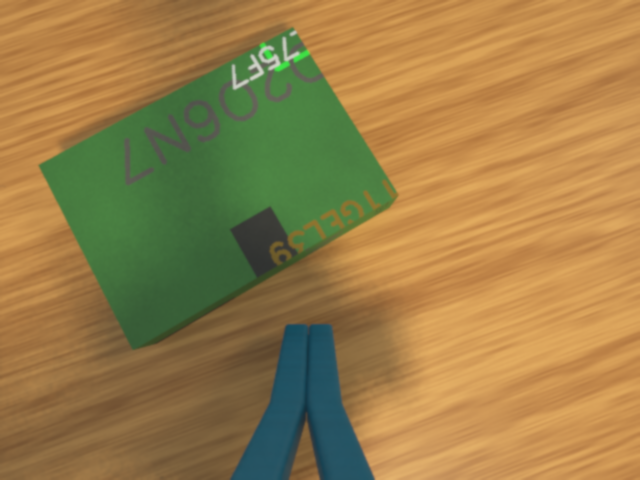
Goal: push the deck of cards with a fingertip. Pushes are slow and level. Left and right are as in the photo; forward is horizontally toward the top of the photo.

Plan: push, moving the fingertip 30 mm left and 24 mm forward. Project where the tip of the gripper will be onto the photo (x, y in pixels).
(215, 260)

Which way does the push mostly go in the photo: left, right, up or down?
left

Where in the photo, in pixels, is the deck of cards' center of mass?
(224, 187)

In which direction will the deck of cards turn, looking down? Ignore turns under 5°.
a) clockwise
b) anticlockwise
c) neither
a
